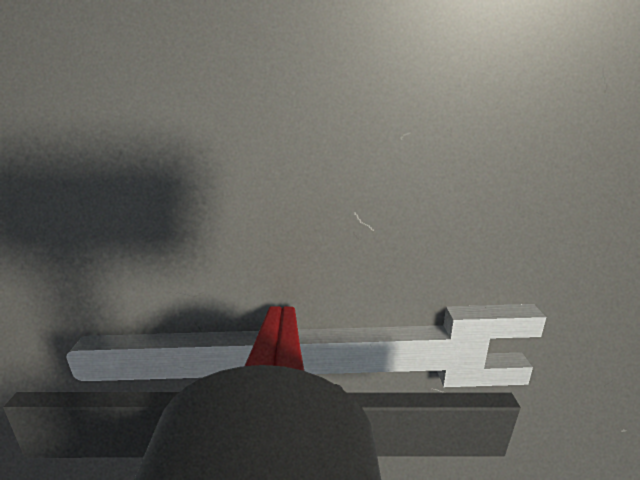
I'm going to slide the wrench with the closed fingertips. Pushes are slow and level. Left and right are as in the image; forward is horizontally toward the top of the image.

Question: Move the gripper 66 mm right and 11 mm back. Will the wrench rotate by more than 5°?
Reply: No

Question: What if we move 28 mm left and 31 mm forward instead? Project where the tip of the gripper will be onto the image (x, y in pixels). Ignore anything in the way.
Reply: (202, 241)

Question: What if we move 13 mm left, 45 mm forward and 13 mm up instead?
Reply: (234, 218)

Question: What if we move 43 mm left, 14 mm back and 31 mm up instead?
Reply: (152, 400)
